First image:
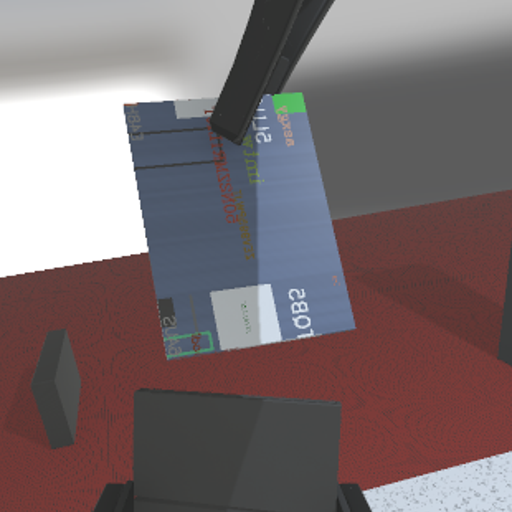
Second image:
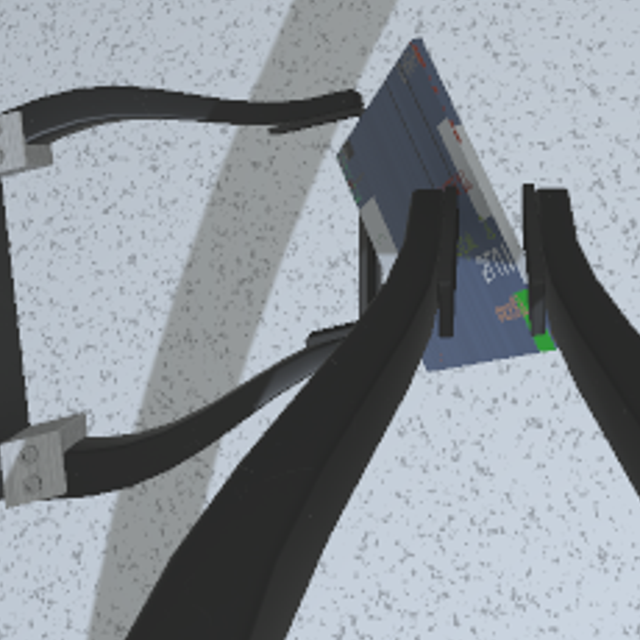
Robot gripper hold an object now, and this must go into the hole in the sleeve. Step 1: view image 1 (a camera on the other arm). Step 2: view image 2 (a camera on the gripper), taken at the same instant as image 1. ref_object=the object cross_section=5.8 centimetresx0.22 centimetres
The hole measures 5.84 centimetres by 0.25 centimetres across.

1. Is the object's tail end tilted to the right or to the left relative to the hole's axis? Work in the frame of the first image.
Left
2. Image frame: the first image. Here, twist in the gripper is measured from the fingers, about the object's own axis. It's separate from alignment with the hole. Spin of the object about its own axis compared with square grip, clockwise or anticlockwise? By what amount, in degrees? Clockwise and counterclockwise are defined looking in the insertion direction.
Anticlockwise, 27°
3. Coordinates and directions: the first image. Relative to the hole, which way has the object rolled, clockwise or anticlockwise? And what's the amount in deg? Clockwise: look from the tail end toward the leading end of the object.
Anticlockwise, 22°
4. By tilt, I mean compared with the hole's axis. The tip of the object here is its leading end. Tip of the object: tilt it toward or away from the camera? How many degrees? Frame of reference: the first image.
Away, 13°
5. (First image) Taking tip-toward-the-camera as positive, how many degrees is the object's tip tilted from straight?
13 degrees
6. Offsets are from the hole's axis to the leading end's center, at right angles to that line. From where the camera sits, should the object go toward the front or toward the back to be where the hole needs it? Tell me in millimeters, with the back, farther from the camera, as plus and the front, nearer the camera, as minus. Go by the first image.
-1.3 mm
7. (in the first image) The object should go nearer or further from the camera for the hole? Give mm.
Nearer, 1.3 mm.
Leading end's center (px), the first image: (264, 344)
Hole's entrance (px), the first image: (235, 395)
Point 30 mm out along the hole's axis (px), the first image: (238, 294)
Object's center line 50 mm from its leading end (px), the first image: (232, 187)
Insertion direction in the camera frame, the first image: [-0.03, 0.99, 0.10]
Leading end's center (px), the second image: (383, 258)
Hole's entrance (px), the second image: (371, 222)
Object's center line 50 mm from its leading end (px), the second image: (437, 218)
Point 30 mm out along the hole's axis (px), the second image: (374, 232)
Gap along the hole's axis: 15.5 mm
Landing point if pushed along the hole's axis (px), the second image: (381, 251)
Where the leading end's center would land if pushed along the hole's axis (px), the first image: (262, 396)
